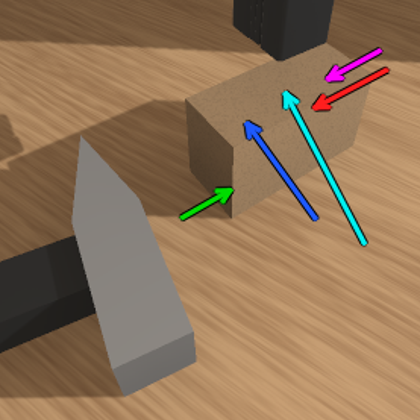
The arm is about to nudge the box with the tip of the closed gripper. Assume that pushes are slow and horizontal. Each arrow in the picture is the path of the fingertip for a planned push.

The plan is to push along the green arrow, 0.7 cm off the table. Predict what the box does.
It slides along with almost no turn.
